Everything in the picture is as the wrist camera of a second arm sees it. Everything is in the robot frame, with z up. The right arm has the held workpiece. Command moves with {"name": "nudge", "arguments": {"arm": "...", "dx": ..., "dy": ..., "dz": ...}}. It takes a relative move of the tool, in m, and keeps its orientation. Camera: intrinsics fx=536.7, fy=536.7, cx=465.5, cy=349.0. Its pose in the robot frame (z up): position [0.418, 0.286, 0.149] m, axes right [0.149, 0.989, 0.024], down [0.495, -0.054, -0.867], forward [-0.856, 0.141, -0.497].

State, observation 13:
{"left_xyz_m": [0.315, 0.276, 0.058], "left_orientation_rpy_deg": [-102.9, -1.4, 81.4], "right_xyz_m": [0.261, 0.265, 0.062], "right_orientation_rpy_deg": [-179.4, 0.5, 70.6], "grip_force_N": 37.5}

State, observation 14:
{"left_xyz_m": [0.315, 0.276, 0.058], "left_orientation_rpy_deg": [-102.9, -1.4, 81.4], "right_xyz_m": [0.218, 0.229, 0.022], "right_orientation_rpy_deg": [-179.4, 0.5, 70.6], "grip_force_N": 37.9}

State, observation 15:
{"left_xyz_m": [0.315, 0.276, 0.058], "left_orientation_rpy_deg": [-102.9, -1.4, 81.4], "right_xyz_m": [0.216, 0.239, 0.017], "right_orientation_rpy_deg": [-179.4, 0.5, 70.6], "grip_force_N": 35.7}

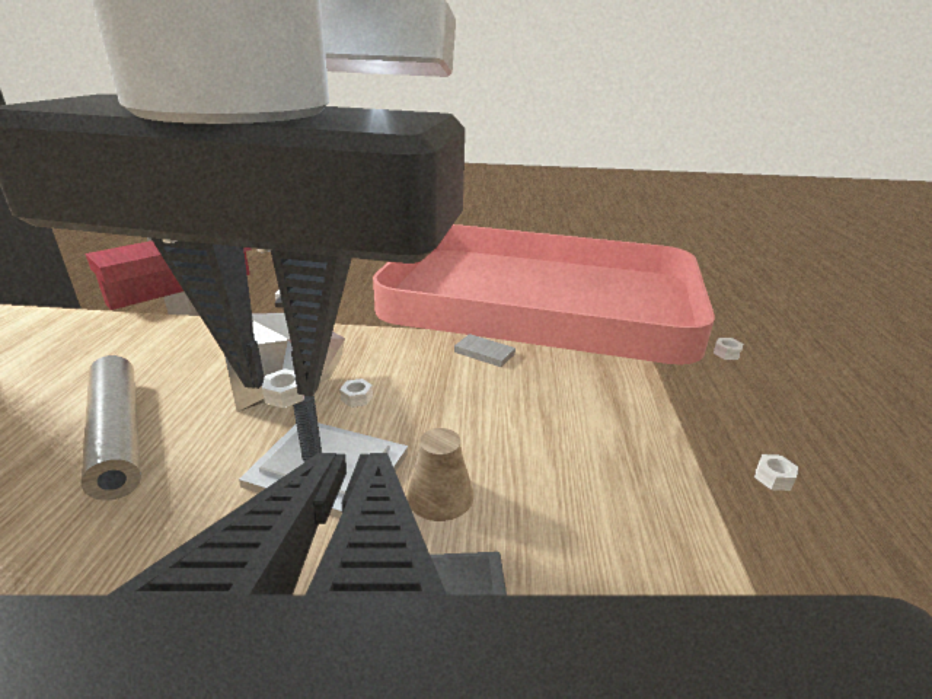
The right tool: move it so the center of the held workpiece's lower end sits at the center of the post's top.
{"name": "nudge", "arguments": {"arm": "right", "dx": -0.002, "dy": 0.007, "dz": -0.002}}

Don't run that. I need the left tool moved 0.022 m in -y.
{"name": "nudge", "arguments": {"arm": "left", "dx": 0.000, "dy": -0.022, "dz": 0.000}}

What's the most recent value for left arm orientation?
[-102.9, -1.4, 81.4]
